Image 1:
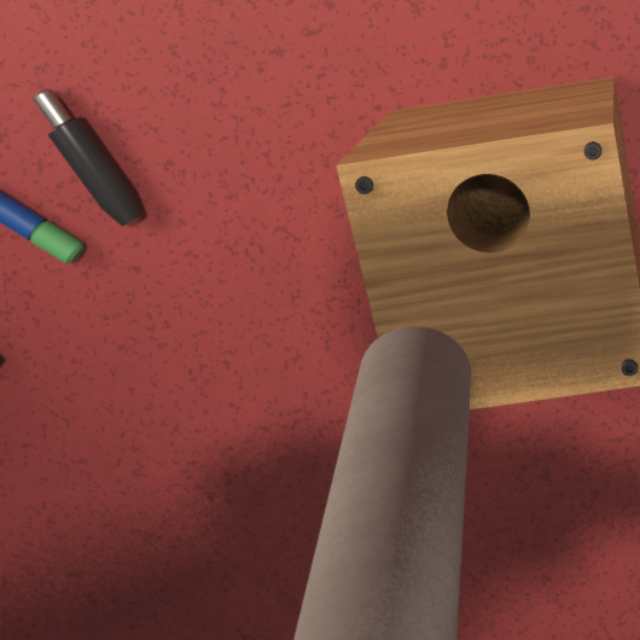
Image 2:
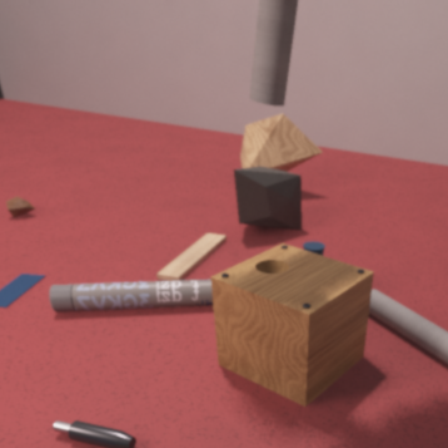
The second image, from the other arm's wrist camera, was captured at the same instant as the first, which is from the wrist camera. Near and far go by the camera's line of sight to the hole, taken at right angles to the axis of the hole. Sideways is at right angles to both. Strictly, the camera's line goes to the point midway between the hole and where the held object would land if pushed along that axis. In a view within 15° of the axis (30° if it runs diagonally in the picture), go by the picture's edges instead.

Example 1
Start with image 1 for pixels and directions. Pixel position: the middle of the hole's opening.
(488, 213)
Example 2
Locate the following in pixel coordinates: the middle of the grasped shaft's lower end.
(415, 374)
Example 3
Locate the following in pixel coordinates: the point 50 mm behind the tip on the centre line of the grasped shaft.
(378, 631)
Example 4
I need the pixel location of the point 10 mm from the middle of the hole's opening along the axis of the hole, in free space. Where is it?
(482, 227)
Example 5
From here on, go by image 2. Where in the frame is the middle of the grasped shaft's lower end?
(266, 101)
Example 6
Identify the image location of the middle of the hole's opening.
(272, 266)
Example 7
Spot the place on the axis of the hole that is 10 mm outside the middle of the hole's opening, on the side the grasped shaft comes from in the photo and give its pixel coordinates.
(271, 250)
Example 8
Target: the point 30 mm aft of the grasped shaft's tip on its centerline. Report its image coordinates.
(275, 26)
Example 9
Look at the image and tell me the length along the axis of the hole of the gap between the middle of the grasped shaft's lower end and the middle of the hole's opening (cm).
8.39 cm
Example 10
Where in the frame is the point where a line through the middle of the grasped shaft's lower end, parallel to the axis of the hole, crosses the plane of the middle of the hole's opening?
(269, 265)
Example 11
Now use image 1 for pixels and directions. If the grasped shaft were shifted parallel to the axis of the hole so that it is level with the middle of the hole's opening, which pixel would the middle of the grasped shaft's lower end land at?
(485, 206)
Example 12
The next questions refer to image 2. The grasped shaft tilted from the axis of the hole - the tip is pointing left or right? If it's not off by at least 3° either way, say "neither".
Left
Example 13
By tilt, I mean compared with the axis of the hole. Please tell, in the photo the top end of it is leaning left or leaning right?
right
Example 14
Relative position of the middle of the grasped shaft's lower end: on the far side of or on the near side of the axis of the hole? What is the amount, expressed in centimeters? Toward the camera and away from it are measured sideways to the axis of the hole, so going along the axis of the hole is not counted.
Far side, 0.09 cm
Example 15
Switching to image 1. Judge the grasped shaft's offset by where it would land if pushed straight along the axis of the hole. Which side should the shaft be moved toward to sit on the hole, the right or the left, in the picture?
right
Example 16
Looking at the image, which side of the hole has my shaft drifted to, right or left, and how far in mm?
Left, 1.3 mm
